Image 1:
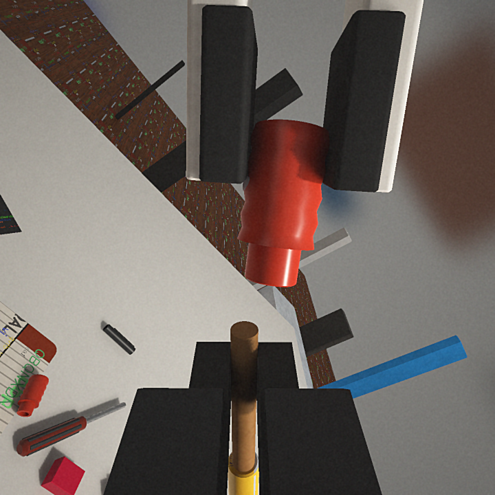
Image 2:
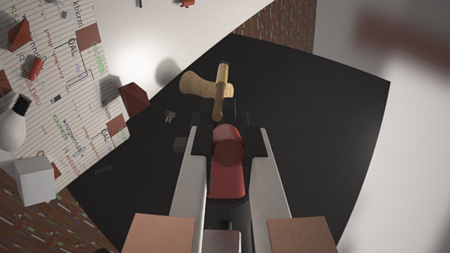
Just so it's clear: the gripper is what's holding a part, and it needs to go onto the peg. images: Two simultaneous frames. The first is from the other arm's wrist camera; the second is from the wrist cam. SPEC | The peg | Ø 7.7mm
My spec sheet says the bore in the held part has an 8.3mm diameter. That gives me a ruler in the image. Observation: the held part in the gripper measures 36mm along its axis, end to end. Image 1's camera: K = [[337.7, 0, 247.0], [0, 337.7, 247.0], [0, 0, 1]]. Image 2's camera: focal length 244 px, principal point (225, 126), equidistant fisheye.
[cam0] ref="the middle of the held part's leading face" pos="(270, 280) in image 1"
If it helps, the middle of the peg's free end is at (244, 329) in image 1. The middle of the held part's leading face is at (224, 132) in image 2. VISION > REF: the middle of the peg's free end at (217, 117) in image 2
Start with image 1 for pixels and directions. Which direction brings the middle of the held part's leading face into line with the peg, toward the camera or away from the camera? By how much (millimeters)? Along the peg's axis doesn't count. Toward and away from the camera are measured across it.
2.2 mm away

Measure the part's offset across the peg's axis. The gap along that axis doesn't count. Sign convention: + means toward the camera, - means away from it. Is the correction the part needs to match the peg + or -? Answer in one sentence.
The correction is -.

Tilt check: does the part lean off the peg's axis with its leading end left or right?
left

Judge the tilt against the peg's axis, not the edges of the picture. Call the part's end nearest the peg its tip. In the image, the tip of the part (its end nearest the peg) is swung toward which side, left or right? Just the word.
left

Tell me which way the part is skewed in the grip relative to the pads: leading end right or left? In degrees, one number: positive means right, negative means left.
-4

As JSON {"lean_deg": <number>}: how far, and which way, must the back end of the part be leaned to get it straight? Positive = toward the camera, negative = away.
{"lean_deg": 17}

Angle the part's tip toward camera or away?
away
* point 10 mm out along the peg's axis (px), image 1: (244, 298)
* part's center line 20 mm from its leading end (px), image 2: (226, 143)
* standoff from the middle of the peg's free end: 16.8 mm
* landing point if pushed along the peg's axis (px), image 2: (225, 119)
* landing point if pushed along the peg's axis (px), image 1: (267, 335)

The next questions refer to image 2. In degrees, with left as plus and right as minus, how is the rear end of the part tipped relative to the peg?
-5°

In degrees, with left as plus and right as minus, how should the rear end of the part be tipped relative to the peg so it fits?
+5°
